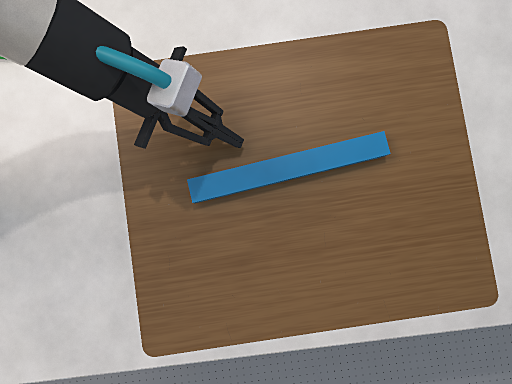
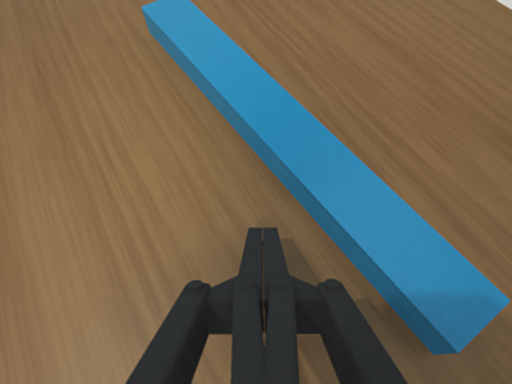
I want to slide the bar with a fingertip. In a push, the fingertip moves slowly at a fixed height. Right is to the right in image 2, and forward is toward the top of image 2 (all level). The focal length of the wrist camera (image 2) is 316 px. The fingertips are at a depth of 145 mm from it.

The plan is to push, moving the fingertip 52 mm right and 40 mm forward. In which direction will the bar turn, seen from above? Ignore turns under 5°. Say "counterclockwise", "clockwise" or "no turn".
counterclockwise

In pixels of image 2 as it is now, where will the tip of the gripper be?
(363, 164)

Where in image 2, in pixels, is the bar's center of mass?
(272, 123)

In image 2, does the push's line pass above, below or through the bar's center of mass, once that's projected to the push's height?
Below it
